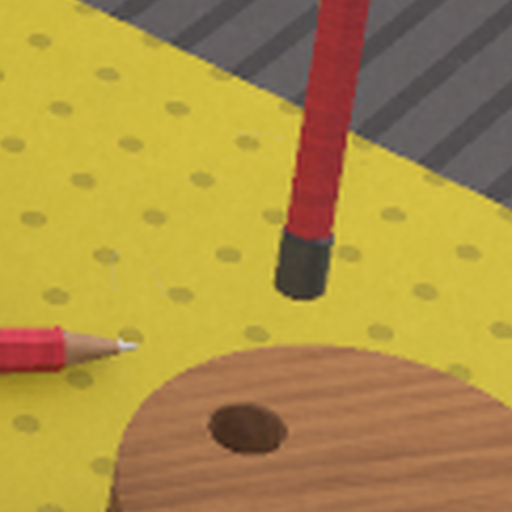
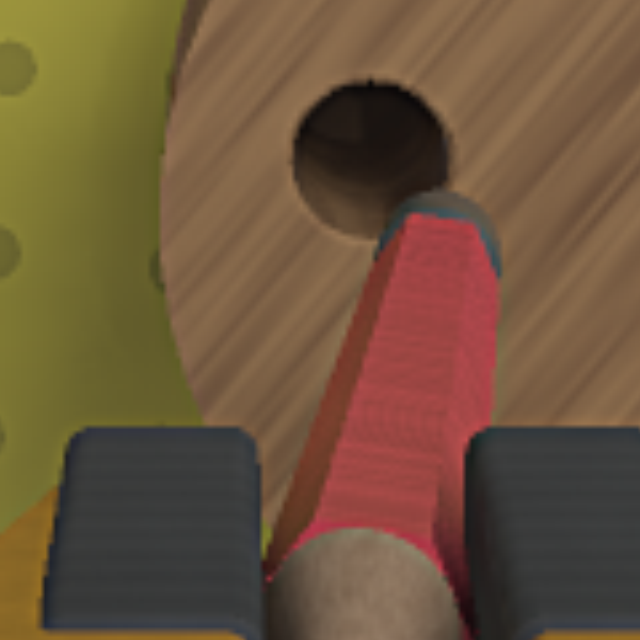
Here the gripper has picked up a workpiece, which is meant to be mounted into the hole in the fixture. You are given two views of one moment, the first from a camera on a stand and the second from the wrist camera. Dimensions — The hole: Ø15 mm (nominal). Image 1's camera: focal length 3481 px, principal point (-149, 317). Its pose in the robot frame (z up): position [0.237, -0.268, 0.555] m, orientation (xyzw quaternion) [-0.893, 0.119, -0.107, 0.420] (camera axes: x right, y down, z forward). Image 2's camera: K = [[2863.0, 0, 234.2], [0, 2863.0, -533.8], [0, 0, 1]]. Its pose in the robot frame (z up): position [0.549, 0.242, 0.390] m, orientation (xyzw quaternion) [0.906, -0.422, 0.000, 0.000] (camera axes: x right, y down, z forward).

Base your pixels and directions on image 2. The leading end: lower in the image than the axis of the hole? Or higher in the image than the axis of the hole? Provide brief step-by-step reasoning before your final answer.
Leading end at (440, 250), hole at (370, 161)
Gap along the axis ≈ 35.6 mm
Pushed straight in, it lands at (413, 147)
Its miss has a component of 14.1 px up in the image
Scale that way ≈ 10.57 px/mm
Offset = 14.1 / 10.57 = 1.3 mm
Answer: higher
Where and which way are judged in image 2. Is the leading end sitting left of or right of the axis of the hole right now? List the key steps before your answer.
Leading end at (440, 250), hole at (370, 161)
Gap along the axis ≈ 35.6 mm
Pushed straight in, it lands at (413, 147)
Its miss has a component of 42.6 px right
Scale that way ≈ 10.57 px/mm
Offset = 42.6 / 10.57 = 4.0 mm
Answer: right
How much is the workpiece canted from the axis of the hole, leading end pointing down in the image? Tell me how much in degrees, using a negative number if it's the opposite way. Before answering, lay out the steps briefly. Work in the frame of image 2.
Leading end at (440, 250)
50 mm back along its center line: (418, 356)
If it were straight, that would be at (496, 462)
The difference has a component of 102.2 px up in the image
At about 15.43 px/mm, that's 102.2 / 15.43 = 6.6 mm
Its back end leans asin(6.6 / 50) = 8° that way, so its leading end points down in the image
Answer: +8
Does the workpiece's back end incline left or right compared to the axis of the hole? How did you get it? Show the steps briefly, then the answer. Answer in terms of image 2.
Leading end at (440, 250)
50 mm back along its center line: (418, 356)
If it were straight, that would be at (496, 462)
The difference has a component of 77.3 px left
At about 15.43 px/mm, that's 77.3 / 15.43 = 5.0 mm
Its back end leans asin(5.0 / 50) = 6° that way, so its leading end points right
Answer: left
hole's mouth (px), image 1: (246, 428)
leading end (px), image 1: (299, 290)
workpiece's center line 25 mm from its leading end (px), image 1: (317, 173)
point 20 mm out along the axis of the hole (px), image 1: (263, 349)
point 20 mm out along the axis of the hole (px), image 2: (381, 217)
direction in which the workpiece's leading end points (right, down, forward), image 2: [0.10, 0.13, 0.99]
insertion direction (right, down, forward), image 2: [0.00, 0.00, 1.00]
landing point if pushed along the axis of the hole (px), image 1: (267, 432)
